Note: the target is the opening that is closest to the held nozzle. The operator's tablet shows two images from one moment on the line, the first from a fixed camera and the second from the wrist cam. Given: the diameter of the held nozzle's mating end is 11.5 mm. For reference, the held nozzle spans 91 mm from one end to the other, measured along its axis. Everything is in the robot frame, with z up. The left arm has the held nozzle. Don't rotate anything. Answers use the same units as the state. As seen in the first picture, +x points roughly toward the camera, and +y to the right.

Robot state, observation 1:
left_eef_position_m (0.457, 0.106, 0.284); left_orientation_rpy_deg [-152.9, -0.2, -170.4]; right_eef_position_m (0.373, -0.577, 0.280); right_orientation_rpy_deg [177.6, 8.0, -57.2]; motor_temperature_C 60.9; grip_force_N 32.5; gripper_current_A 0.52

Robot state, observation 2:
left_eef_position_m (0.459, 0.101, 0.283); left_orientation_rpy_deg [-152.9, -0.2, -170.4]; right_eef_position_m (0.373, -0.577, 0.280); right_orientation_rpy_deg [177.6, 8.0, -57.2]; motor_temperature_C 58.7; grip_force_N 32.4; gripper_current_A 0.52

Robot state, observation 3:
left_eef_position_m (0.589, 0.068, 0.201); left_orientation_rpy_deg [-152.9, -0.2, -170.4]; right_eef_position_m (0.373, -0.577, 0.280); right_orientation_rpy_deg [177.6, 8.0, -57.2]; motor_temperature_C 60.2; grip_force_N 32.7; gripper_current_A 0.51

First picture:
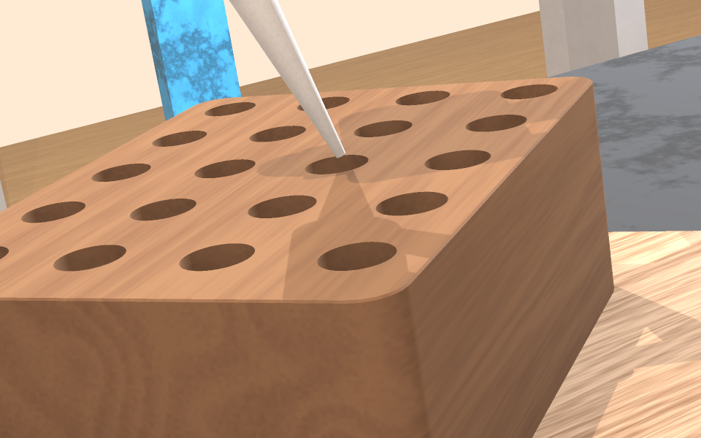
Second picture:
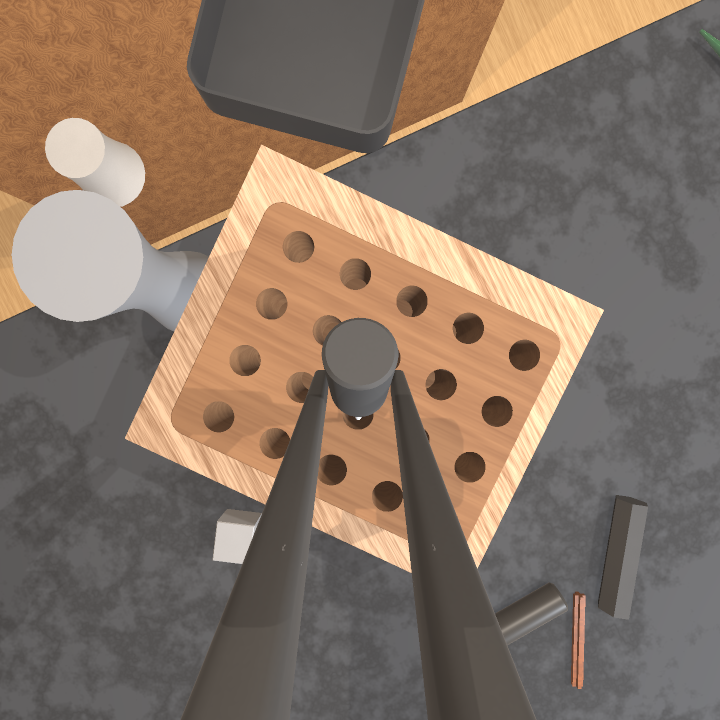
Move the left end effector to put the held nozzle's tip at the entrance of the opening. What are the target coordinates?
(0.589, 0.067, 0.199)

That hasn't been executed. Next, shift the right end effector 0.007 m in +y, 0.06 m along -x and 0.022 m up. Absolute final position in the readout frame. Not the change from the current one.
(0.313, -0.570, 0.302)
